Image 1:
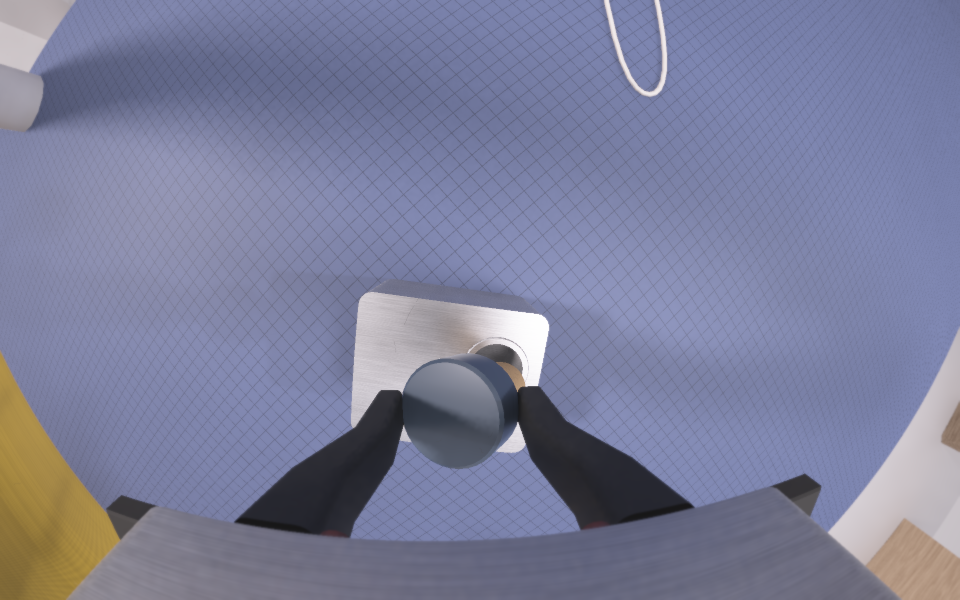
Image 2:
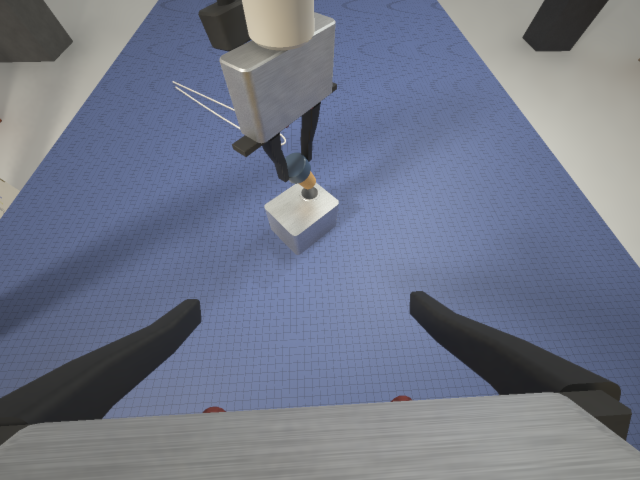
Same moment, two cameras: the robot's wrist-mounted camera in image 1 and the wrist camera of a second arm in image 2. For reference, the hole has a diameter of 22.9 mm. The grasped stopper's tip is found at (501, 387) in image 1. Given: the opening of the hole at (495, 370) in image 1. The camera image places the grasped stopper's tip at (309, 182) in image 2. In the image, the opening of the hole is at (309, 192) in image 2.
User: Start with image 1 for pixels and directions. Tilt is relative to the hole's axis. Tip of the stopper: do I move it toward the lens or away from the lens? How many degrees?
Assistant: Toward the lens, 17°
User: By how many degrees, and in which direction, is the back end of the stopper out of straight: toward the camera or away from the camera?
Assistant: 17°, toward the camera
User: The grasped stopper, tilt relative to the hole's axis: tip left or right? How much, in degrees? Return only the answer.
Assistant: right, 22°
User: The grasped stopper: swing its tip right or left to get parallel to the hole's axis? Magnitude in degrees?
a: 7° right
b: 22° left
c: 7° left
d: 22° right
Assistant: b
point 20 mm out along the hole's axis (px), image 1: (501, 387)
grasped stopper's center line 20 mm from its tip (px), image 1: (480, 398)
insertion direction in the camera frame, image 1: [-0.06, -0.15, 0.99]
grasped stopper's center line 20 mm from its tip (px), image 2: (302, 174)
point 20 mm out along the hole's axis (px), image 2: (309, 182)
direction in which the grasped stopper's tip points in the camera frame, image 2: [0.39, 0.24, 0.89]
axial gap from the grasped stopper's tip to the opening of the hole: 19.8 mm
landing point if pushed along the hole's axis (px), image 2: (309, 192)
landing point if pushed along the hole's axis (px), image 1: (495, 370)
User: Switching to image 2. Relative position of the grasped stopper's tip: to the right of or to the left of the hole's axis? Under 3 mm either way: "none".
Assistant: none
